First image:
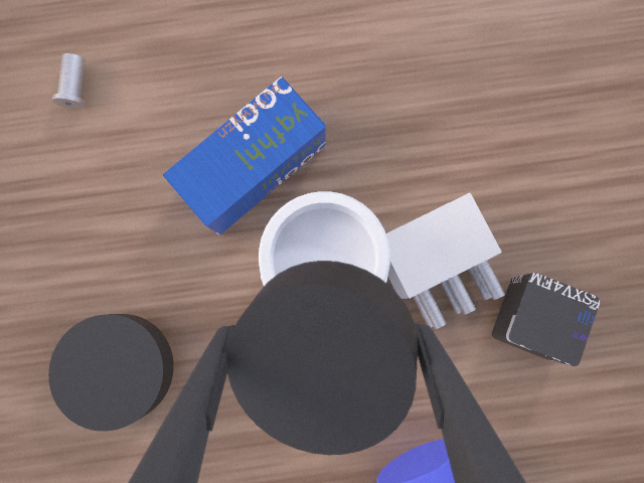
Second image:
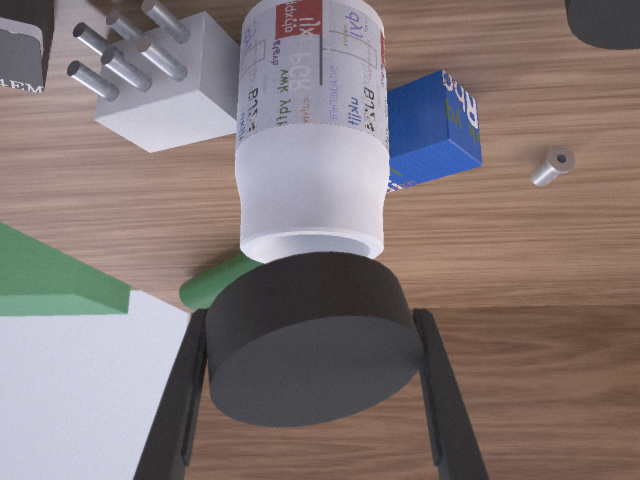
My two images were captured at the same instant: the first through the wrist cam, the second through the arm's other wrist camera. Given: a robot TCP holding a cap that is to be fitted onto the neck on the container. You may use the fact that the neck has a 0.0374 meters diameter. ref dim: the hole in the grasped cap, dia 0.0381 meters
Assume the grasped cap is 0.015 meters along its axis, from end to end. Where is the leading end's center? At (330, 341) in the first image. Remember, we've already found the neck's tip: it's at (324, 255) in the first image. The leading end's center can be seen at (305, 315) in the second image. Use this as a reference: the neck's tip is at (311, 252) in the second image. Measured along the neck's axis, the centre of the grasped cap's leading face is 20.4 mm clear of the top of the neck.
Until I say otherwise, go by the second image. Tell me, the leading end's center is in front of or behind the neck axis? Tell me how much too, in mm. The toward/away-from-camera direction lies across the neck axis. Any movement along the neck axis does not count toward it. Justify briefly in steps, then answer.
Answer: Leading end at (305, 315), neck at (311, 252)
Gap along the axis ≈ 20.4 mm
Pushed straight on, it lands at (306, 224)
Its miss has a component of 27.5 px toward the viewer
Scale that way ≈ 1.22 px/mm
Offset = 27.5 / 1.22 = 22.5 mm
So: in front, 22.5 mm

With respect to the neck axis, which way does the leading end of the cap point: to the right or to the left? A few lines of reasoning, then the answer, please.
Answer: Leading end at (305, 315)
10 mm back along its center line: (314, 357)
If it were straight, that would be at (305, 364)
The difference has a component of 9.1 px to the right
At about 4.93 px/mm, that's 9.1 / 4.93 = 1.8 mm
Its rear end leans asin(1.8 / 10) = 10° that way, so its leading end points to the left
So: left

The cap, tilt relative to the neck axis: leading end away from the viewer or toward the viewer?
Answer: away
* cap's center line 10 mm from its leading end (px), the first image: (322, 362)
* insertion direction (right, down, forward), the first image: [0.00, 0.12, 0.99]
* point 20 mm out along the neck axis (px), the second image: (311, 328)
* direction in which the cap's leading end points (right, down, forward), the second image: [-0.19, -0.73, 0.65]
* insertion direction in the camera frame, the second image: [0.00, -0.96, 0.29]
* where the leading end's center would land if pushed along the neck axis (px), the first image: (329, 337)
